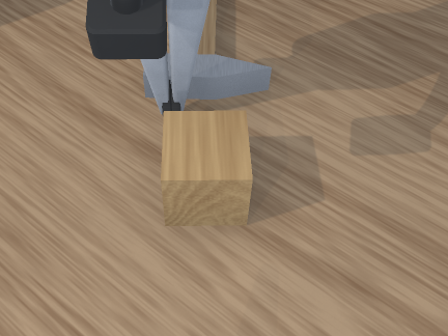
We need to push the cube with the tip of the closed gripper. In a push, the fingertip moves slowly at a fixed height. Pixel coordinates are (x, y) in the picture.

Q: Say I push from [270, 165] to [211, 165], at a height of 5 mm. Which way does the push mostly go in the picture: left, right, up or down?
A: left

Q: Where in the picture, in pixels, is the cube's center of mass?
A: [205, 168]

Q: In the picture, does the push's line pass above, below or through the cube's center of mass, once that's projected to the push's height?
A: Above it

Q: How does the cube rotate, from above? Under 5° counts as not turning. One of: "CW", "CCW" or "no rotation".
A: CCW
